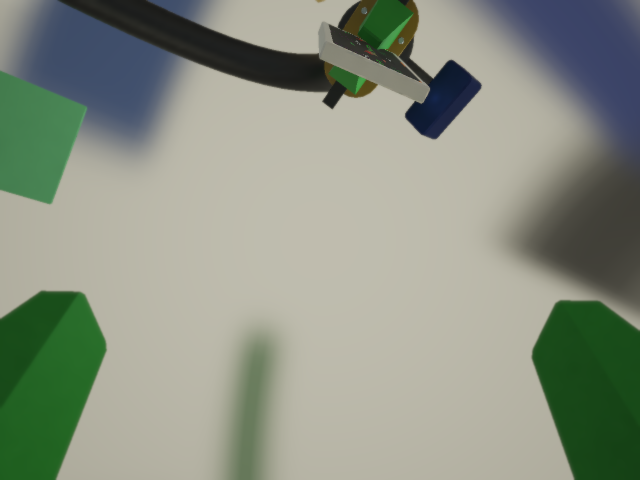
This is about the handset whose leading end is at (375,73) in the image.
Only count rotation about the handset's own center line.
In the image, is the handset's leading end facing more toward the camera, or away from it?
Toward
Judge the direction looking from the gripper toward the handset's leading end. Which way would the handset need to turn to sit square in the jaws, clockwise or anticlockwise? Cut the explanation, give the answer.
Anticlockwise
